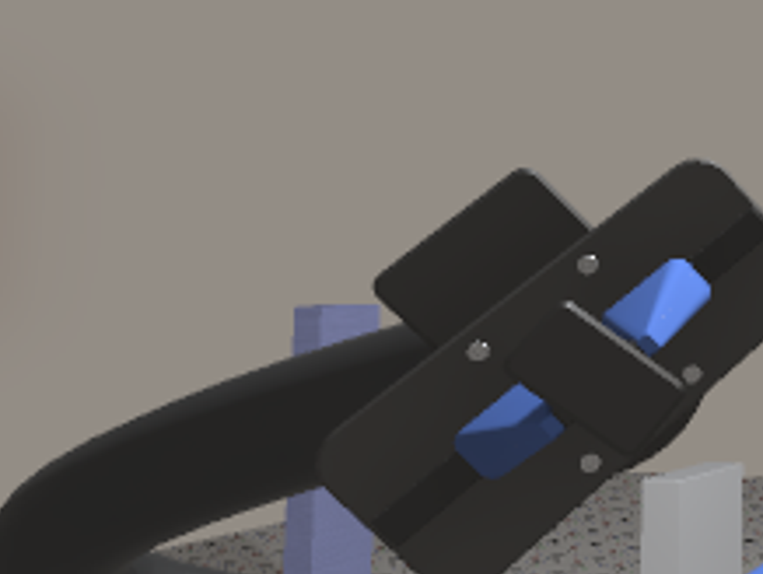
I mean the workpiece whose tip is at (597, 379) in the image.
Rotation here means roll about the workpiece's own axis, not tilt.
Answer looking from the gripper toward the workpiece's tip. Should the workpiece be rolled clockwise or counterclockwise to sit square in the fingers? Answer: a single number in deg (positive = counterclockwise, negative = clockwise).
9.5
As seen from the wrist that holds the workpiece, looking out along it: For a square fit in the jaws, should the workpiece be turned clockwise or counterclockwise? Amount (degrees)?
9.5 degrees counterclockwise
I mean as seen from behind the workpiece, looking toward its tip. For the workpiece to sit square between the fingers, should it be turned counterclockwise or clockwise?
Counterclockwise
